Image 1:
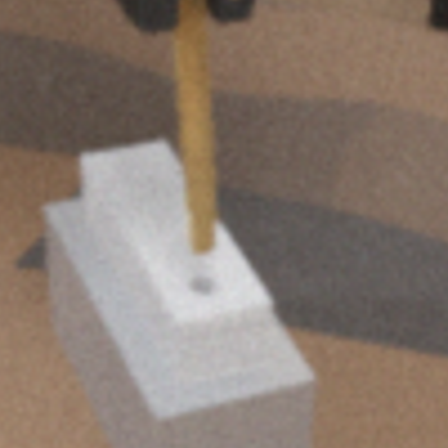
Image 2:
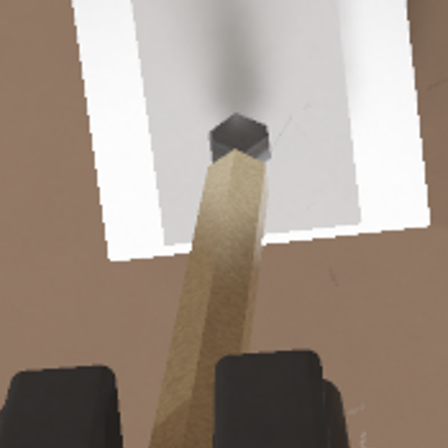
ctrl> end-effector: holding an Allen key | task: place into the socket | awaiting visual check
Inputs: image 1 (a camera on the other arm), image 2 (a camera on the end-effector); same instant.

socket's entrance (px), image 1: (203, 285)
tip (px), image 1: (202, 247)
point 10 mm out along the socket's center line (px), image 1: (203, 245)
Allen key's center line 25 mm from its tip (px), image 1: (196, 141)
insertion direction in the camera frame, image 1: [-0.08, 0.74, 0.67]
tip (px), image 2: (238, 179)
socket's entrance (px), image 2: (239, 145)
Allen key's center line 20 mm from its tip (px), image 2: (223, 272)
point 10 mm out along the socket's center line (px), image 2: (240, 180)
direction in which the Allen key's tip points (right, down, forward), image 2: [0.08, -0.23, 0.97]
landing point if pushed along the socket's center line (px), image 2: (238, 145)
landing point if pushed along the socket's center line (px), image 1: (202, 286)
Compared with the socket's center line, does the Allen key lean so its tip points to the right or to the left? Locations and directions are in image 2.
right
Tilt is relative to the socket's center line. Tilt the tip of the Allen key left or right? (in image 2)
Left
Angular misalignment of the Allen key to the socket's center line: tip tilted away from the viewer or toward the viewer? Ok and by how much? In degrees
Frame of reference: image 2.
toward, 2°
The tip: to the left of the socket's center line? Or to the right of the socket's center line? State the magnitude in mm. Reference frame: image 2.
left, 0.1 mm
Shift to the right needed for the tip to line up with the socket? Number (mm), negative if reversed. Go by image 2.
+0.1
